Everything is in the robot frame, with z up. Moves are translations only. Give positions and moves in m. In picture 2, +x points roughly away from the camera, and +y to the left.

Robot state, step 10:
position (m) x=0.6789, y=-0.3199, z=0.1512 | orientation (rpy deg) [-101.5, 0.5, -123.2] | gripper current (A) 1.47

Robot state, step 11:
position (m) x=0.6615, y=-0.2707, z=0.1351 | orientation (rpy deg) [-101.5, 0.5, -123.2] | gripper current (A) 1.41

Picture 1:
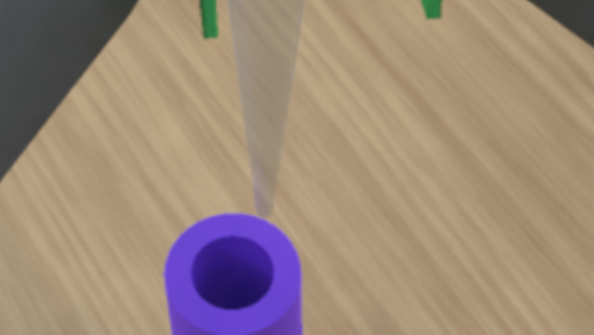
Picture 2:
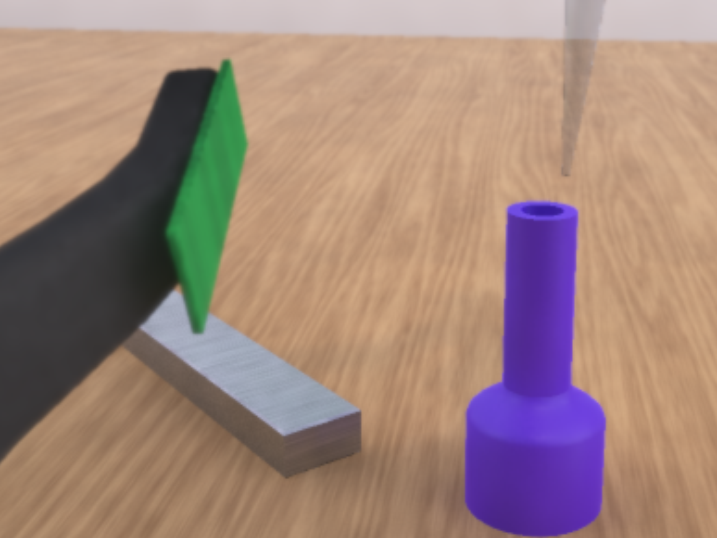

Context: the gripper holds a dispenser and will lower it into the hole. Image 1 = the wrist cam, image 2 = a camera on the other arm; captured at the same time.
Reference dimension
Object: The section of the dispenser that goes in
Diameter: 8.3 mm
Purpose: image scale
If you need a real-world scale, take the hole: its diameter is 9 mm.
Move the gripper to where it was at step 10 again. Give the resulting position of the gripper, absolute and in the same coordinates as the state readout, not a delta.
x=0.6789, y=-0.3199, z=0.1512
